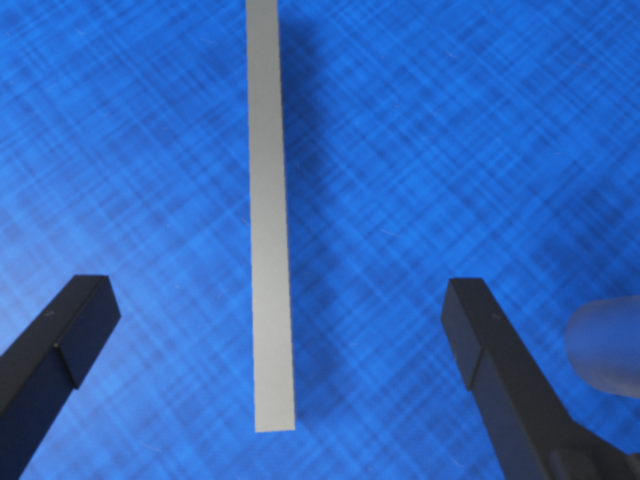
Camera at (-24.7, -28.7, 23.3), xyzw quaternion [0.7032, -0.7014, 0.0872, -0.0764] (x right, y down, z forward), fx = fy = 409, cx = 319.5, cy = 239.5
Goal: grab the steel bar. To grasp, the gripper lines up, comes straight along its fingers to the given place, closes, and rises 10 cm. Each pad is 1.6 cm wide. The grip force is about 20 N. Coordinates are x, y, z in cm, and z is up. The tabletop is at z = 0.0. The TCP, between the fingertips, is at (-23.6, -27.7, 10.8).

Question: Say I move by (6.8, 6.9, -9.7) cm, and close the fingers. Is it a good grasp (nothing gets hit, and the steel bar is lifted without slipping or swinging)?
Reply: No.
